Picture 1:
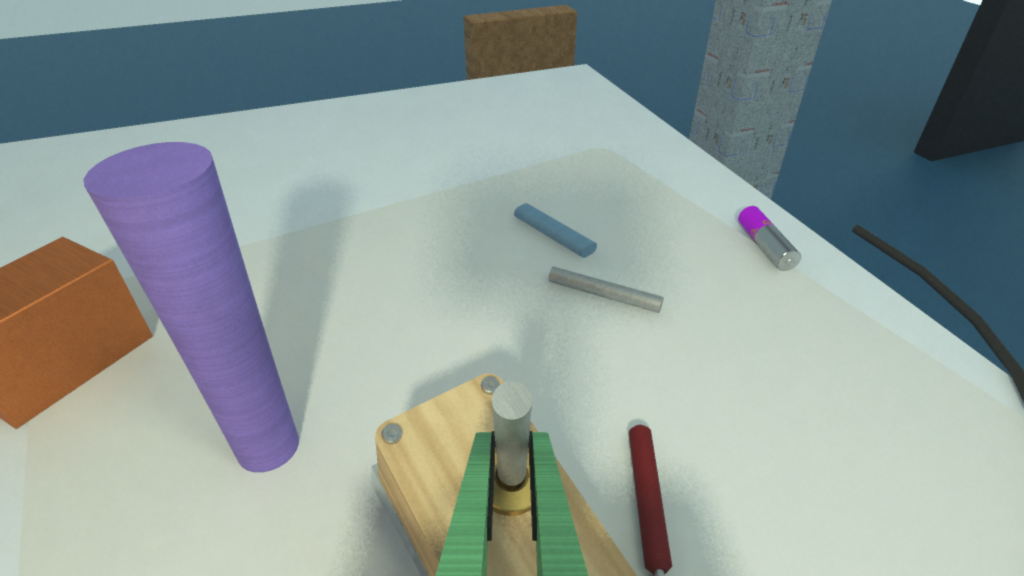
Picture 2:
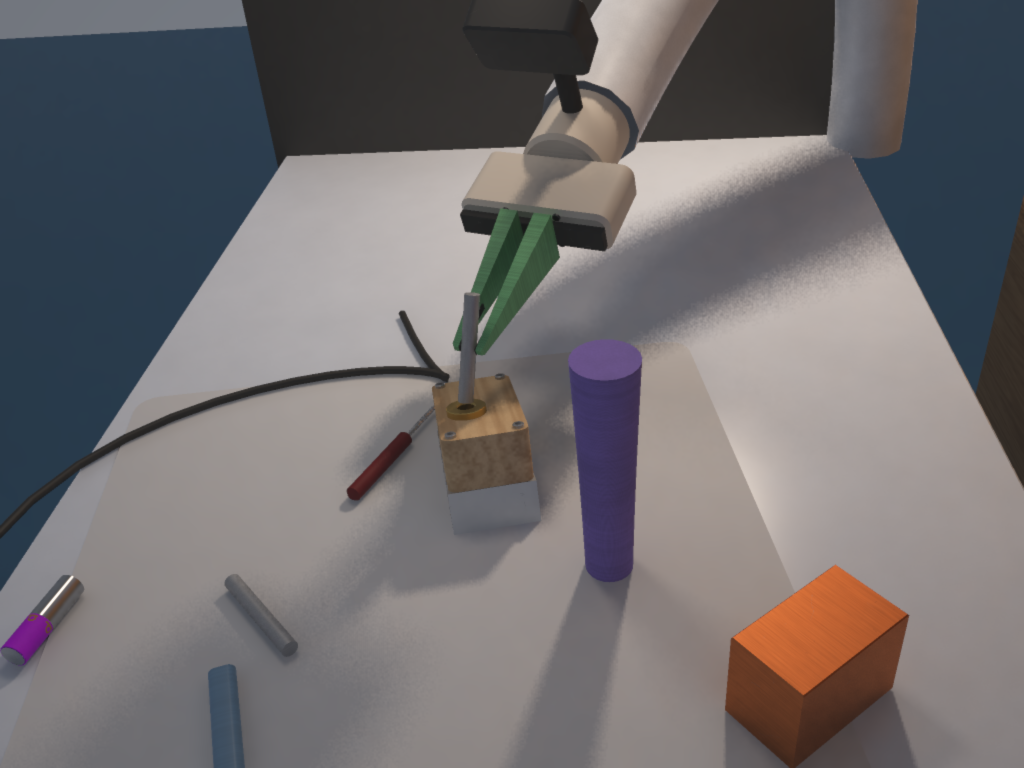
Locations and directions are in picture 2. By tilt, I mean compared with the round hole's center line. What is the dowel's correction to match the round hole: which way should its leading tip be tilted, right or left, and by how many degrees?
Right, 11 degrees
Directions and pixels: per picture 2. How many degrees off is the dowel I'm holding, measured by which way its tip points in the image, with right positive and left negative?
-11°
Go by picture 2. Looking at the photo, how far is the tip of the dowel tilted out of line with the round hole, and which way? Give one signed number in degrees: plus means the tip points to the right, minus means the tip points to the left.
-11°
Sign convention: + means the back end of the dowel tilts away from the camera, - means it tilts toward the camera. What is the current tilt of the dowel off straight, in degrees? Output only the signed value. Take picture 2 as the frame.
+3
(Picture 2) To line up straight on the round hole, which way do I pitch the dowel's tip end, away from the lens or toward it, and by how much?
Away from the lens, 3°
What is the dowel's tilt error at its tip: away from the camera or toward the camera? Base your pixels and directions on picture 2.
The tip is off by 3° toward the camera.
